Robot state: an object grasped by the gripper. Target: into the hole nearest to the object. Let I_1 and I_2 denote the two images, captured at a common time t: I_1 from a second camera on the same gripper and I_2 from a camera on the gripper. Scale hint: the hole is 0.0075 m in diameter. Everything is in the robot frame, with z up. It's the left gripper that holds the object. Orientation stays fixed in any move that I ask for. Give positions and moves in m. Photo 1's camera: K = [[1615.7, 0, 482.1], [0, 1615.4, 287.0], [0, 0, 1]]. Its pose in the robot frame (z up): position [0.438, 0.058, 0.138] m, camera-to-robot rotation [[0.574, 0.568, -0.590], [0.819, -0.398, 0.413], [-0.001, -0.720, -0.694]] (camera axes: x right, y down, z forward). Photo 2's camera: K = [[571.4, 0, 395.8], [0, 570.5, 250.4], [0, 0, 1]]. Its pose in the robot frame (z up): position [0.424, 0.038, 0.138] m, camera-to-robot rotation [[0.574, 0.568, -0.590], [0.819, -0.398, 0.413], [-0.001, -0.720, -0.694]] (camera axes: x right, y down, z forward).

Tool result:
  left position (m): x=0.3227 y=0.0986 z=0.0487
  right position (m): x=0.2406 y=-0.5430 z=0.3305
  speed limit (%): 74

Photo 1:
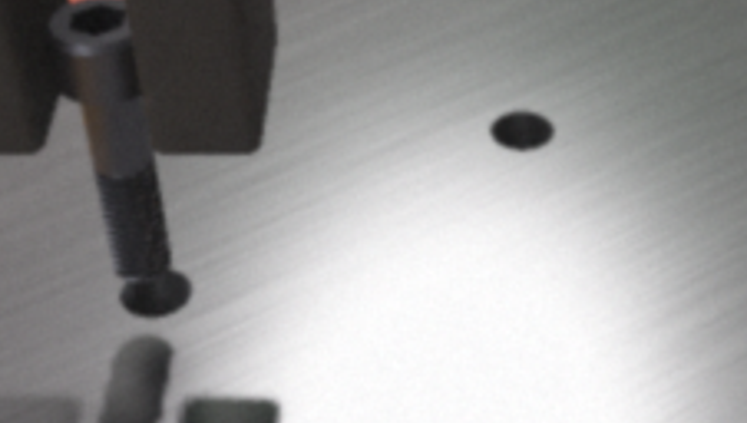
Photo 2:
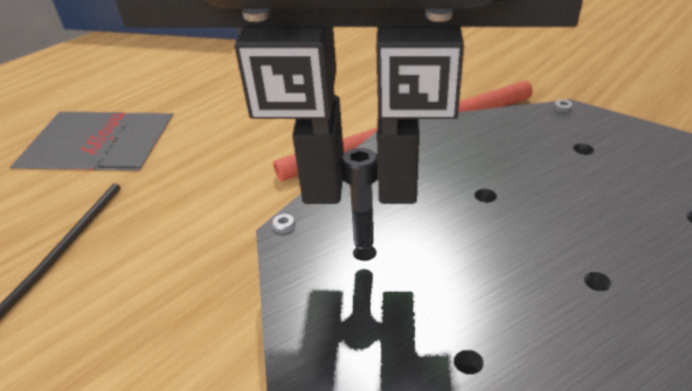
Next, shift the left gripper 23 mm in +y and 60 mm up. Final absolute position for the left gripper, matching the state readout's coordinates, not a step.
x=0.3227 y=0.1216 z=0.1087
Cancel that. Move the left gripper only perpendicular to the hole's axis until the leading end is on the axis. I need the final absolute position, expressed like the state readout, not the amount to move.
x=0.3200 y=0.1003 z=0.0487
